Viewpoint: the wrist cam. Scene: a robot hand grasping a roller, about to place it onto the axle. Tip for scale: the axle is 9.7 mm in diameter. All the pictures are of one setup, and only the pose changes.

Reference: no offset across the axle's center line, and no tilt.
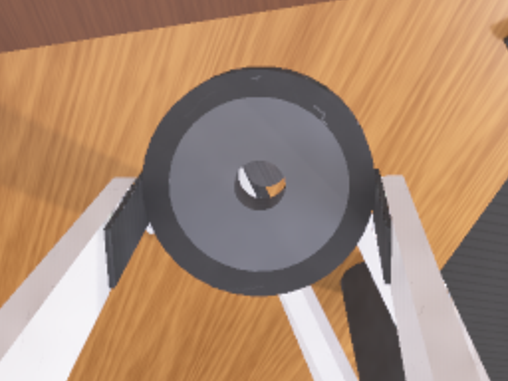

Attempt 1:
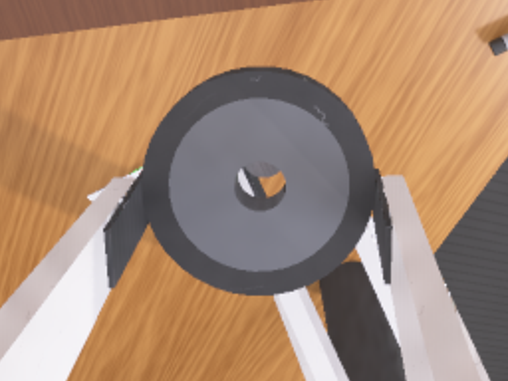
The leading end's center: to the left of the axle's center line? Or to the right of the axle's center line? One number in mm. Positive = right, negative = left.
0
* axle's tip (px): (264, 157)
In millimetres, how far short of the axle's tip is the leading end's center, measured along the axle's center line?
Can't tell exactly from nearly end-on: roughly 0 to 15 mm. A side view would help.

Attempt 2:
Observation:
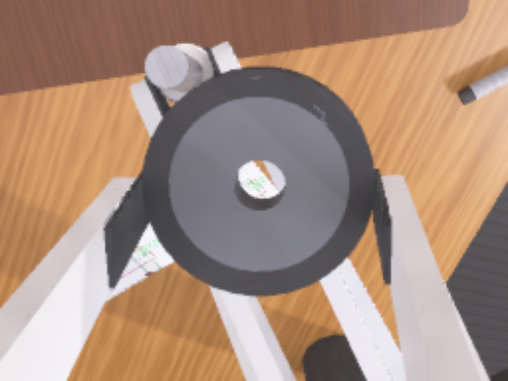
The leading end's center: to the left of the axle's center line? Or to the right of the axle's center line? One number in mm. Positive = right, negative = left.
22
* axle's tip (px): (166, 66)
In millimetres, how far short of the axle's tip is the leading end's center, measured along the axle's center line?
Can't tell exactly from nearly end-on: roughly 0 to 16 mm. A side view would help.

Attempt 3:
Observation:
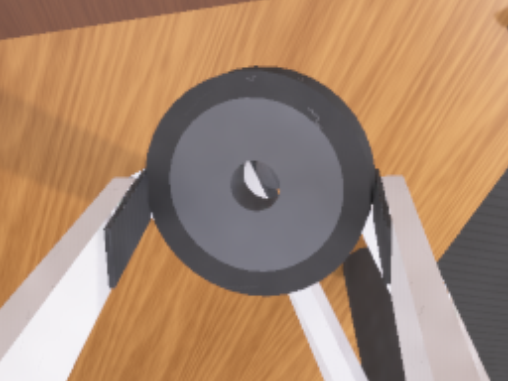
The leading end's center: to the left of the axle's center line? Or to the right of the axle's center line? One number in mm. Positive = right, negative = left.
-2
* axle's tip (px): (277, 168)
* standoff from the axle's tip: 8 mm

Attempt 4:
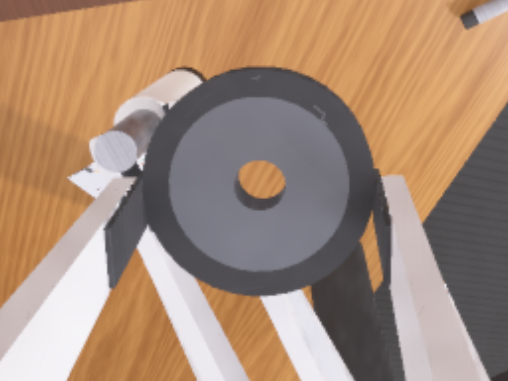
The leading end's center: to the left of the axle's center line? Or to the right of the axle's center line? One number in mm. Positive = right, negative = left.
34
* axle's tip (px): (115, 151)
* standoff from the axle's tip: 9 mm

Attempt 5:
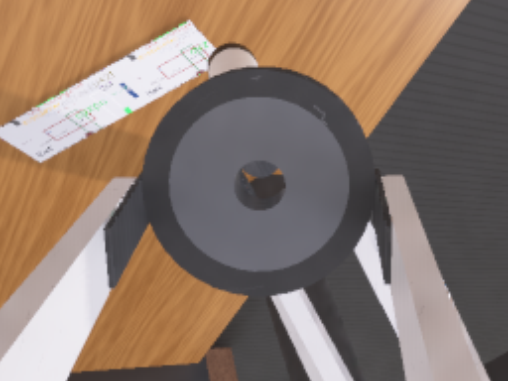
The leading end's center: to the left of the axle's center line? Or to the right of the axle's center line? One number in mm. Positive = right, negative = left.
-1
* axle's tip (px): (261, 157)
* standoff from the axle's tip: 6 mm

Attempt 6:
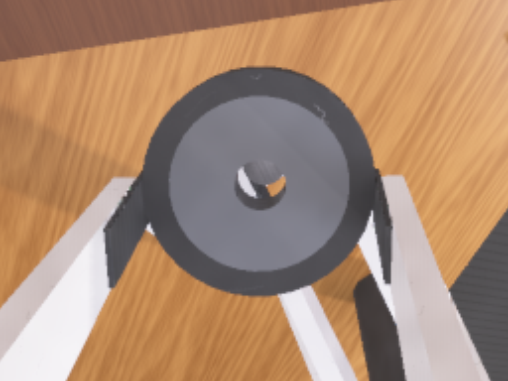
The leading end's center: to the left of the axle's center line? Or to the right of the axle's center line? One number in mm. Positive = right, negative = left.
0
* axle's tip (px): (264, 163)
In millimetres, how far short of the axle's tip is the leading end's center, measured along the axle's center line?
Can't tell exactly from nearly end-on: roughly 0 to 12 mm. A side view would help.
